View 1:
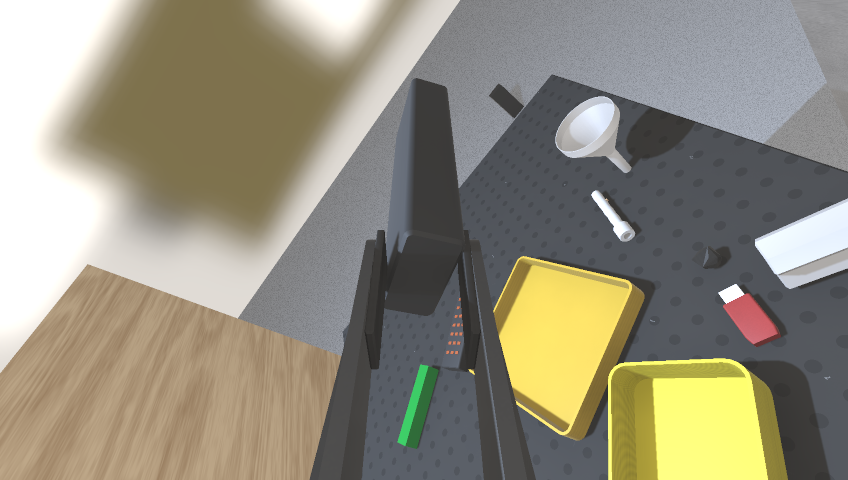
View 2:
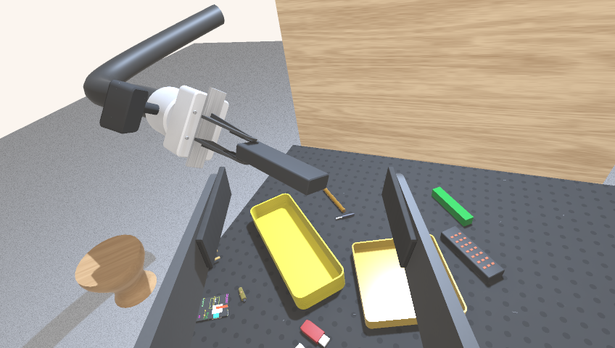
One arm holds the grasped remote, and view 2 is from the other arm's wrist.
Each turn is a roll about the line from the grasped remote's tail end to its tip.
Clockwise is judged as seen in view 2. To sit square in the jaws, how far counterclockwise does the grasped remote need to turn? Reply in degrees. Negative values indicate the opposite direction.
-16
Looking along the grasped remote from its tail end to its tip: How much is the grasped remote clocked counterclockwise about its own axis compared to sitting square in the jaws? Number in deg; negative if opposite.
-16
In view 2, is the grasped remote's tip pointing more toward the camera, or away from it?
toward
